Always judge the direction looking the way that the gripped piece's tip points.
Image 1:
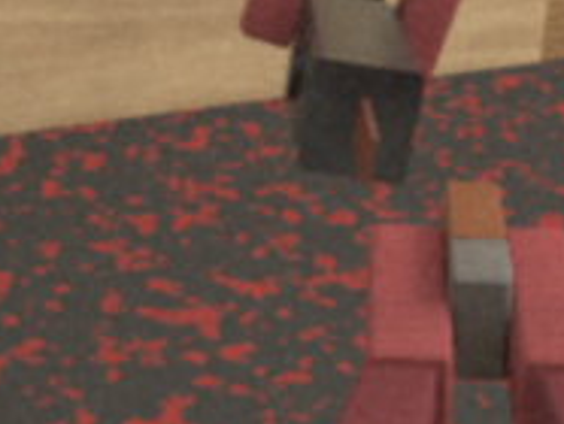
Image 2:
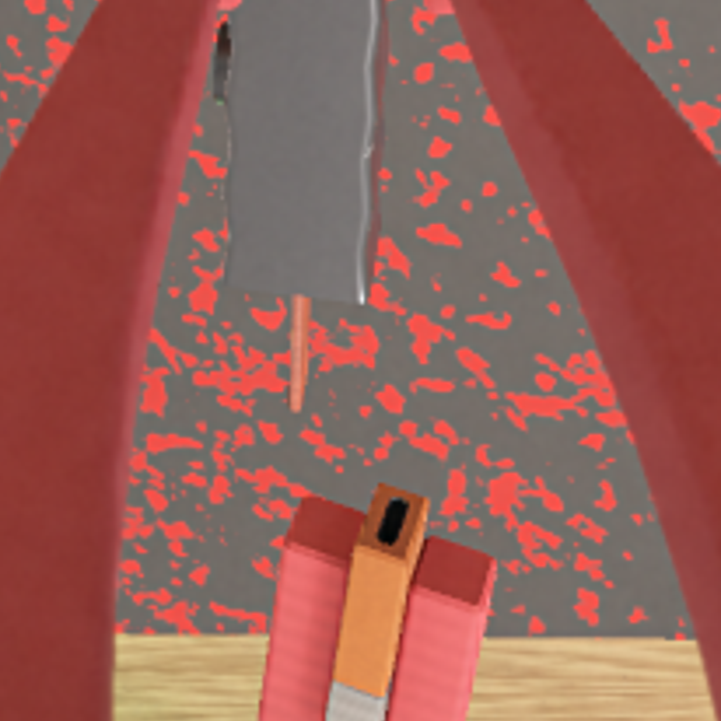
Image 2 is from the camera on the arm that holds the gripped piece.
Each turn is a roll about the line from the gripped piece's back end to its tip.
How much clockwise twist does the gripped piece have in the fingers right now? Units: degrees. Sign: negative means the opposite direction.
9
